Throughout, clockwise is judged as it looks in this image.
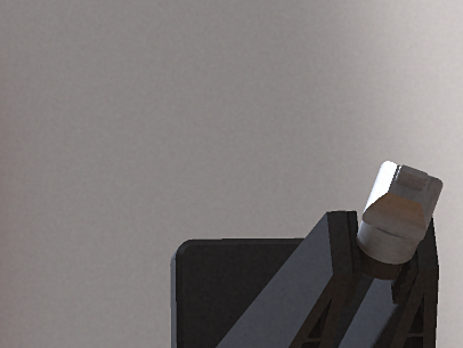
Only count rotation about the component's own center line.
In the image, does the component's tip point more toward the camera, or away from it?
Toward
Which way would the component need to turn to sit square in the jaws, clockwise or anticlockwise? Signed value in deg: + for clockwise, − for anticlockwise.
-24.8
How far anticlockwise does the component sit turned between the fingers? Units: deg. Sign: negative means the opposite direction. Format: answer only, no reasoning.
-24.8
